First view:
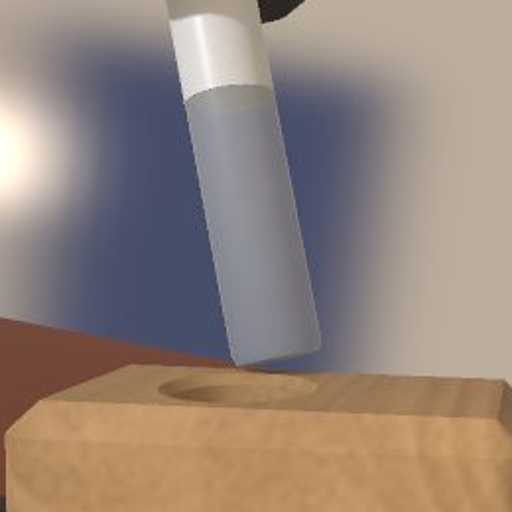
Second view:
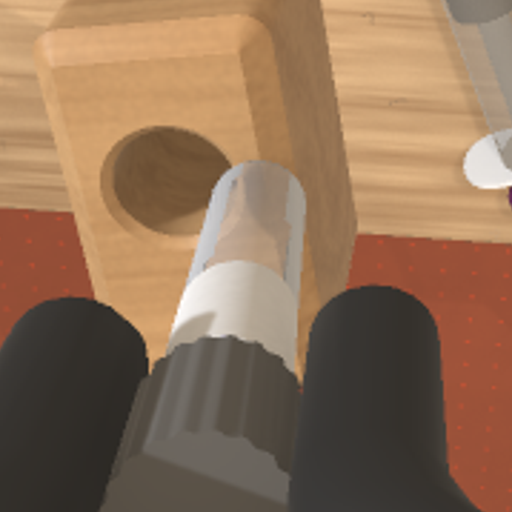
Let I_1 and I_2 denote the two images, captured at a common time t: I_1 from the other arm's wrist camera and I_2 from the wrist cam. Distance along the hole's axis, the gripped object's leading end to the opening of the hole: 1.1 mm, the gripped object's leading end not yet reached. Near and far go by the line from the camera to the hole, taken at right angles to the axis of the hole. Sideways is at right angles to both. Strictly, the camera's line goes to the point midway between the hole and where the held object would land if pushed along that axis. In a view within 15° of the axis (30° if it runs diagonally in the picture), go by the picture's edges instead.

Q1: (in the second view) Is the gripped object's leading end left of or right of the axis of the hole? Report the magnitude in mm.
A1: Right, 7.4 mm
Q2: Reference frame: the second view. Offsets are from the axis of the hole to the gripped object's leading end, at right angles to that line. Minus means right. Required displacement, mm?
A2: 7.4 mm
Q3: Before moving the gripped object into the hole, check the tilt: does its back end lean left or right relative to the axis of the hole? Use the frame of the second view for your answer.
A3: Right
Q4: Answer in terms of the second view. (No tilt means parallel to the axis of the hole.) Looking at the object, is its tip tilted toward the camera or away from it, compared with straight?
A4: away
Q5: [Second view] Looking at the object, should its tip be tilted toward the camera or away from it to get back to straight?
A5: toward
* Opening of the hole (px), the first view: (239,386)
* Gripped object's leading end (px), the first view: (278,358)
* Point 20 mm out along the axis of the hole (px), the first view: (240,145)
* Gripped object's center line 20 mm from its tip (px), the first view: (239,148)
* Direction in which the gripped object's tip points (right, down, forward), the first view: [0.20, 0.98, -0.08]
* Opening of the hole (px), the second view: (172,189)
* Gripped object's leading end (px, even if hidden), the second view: (259,202)
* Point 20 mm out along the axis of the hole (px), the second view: (109,336)
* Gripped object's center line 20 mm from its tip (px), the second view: (242,291)
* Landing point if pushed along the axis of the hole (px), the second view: (261,194)
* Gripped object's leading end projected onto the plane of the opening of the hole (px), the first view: (278,371)
